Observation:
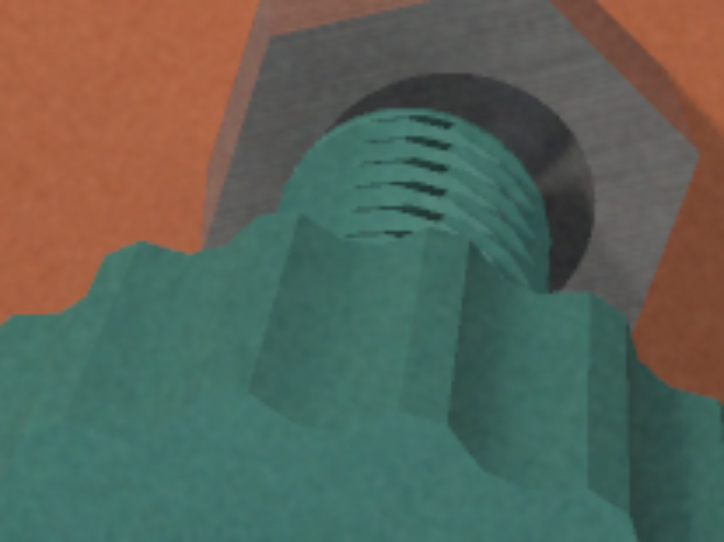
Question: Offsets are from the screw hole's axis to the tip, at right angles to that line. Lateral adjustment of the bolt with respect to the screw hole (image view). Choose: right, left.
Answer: Right
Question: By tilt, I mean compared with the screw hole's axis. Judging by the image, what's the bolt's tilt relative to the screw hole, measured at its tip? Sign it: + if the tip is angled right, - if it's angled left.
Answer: 8°
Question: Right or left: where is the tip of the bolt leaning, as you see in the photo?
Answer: right
